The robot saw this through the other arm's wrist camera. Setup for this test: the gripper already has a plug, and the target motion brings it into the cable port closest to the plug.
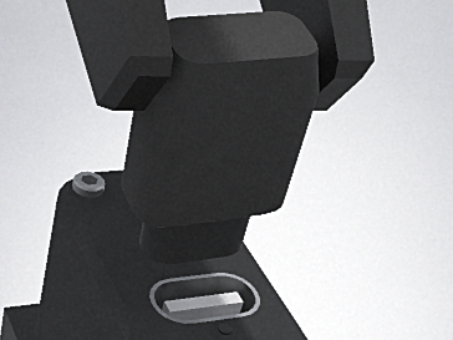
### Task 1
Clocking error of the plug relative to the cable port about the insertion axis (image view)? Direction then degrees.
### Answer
CW 2 deg

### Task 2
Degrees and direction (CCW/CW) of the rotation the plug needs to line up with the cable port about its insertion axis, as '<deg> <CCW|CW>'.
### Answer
2 CCW

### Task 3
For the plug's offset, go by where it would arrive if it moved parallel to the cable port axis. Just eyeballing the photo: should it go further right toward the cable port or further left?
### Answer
It should go further right.

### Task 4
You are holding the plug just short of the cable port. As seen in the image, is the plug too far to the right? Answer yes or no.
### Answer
No

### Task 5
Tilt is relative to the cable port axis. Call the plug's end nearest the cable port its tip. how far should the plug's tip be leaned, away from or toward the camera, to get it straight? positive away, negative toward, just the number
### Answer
-6°
